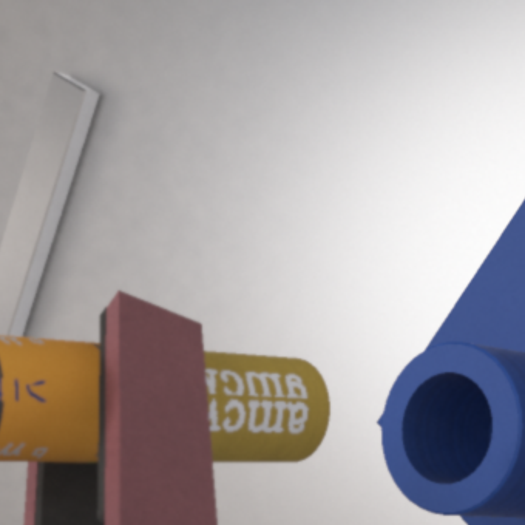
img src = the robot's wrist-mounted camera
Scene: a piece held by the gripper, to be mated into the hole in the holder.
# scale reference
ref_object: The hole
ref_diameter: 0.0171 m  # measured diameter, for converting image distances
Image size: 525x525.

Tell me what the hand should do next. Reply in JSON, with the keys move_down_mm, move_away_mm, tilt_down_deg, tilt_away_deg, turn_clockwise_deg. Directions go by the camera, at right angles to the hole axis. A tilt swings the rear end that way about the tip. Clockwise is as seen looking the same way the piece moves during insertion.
{"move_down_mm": 0.5, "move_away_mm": 0.3, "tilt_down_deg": -2, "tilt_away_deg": 1, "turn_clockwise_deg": 0}
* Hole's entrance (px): (445, 428)
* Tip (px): (294, 410)
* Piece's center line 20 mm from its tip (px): (178, 405)
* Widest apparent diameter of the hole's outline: 112 px
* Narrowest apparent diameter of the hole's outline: 90 px
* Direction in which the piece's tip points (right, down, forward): [0.82, 0.03, 0.57]
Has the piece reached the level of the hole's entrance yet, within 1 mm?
No
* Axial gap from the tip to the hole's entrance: 3.2 cm
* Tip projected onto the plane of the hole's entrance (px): (447, 425)
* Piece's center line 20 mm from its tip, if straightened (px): (177, 398)
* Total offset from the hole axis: 0.1 cm
